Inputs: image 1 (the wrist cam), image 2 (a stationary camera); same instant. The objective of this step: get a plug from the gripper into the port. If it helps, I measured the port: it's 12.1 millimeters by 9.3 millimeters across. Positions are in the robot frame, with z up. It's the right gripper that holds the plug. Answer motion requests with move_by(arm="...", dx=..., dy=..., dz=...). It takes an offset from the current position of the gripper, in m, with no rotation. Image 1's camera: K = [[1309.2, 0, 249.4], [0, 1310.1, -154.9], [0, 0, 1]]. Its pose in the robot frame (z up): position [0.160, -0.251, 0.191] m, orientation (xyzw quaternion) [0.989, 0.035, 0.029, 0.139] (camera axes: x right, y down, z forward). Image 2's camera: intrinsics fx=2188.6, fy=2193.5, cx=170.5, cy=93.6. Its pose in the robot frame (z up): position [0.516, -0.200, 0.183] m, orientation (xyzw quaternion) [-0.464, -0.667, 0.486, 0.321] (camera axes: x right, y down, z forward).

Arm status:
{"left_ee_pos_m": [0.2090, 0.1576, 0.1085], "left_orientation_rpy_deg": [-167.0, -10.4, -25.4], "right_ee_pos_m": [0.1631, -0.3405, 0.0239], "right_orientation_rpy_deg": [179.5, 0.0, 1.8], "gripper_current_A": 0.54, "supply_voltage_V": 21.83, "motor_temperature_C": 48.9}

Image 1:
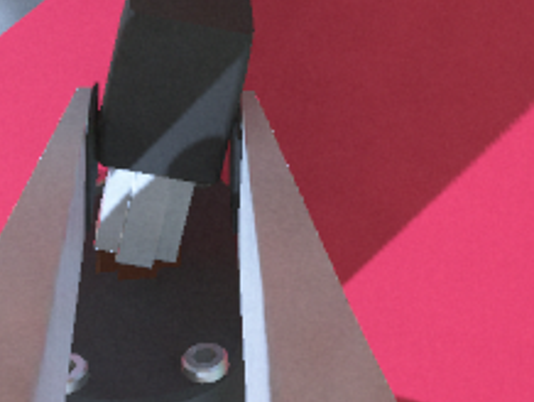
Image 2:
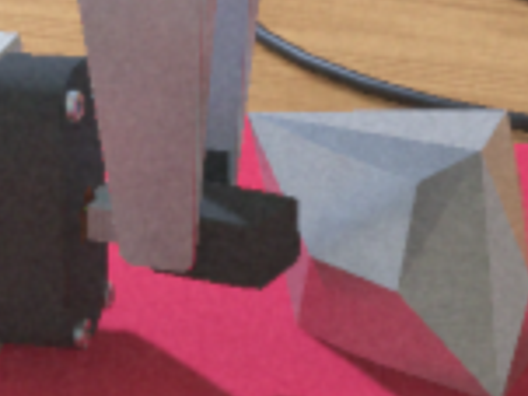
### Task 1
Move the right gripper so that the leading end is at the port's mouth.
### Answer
move_by(arm="right", dx=0.0006, dy=-0.0026, dz=-0.0011)

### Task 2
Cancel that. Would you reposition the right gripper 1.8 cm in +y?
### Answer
move_by(arm="right", dx=0.0000, dy=0.0180, dz=0.0000)
